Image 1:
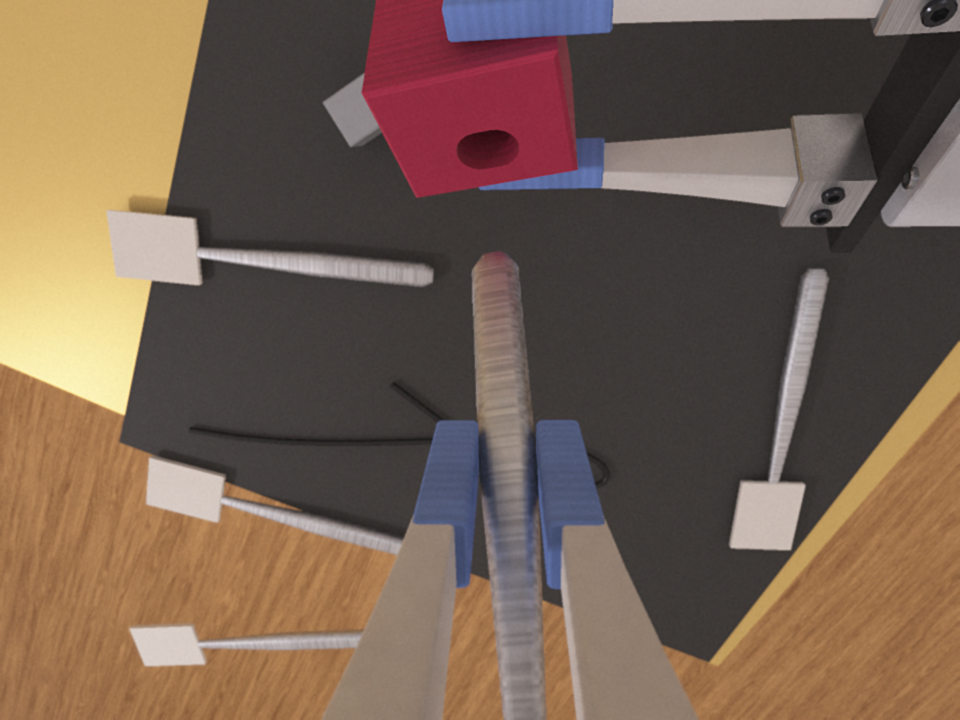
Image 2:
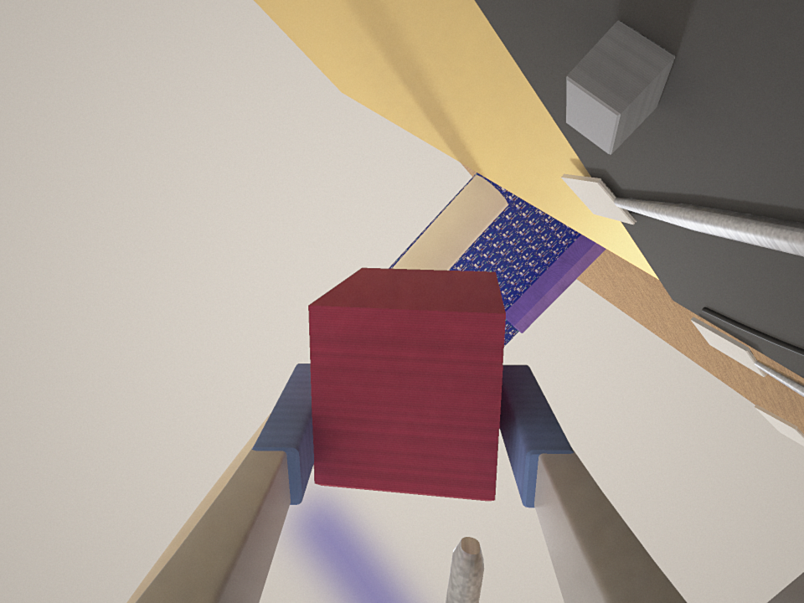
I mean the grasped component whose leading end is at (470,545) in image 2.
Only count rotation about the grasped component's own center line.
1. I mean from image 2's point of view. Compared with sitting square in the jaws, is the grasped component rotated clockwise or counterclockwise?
clockwise

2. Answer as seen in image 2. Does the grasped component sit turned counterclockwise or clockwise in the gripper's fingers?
clockwise
